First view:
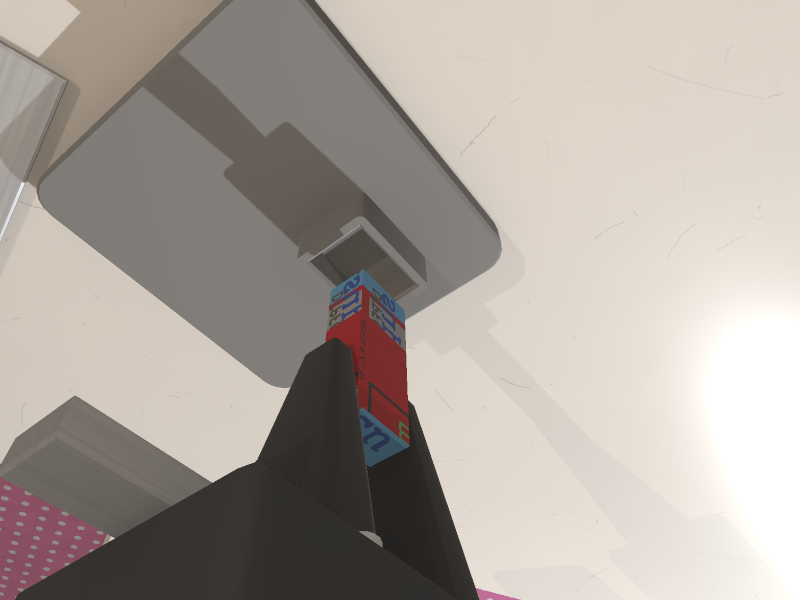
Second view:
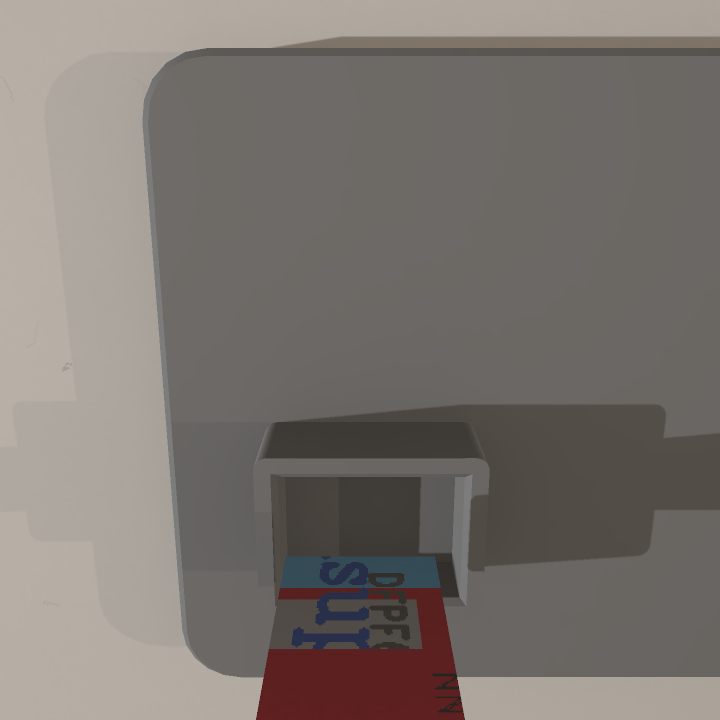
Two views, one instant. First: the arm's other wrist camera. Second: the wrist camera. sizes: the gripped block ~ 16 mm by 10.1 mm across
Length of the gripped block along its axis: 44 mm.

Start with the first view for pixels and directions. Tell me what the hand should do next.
It's lined up and straight, so guide it straight in.
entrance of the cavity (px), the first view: (363, 274)
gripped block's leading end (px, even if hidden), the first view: (368, 299)
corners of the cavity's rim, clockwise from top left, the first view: (309, 262), (359, 227), (415, 285), (366, 316)
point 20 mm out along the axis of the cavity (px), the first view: (360, 325)
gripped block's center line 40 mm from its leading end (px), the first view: (364, 424)
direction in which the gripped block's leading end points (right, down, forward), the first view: [-0.01, -0.61, 0.79]
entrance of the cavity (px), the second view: (371, 542)
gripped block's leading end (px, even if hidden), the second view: (360, 594)
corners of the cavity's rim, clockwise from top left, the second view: (276, 479), (465, 479), (460, 601), (281, 601)
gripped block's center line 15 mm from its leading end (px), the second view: (360, 691)
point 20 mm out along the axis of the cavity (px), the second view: (374, 650)
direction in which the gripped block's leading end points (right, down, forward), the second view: [0.00, -0.28, 0.96]
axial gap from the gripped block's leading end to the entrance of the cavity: 9.6 mm
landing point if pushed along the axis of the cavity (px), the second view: (360, 548)
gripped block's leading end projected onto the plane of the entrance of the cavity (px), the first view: (369, 276)
